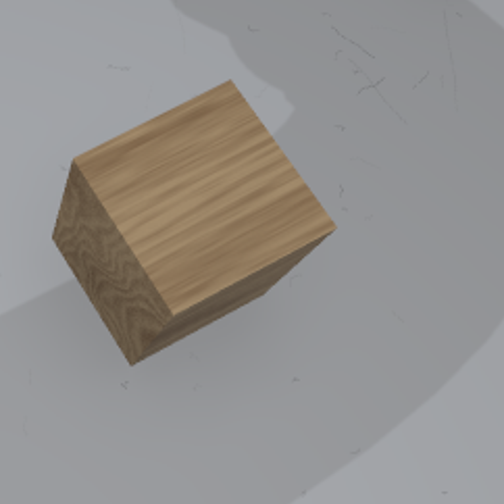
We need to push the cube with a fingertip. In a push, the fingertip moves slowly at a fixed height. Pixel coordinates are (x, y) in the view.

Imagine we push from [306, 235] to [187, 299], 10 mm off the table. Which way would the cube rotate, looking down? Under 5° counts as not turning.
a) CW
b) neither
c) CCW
a
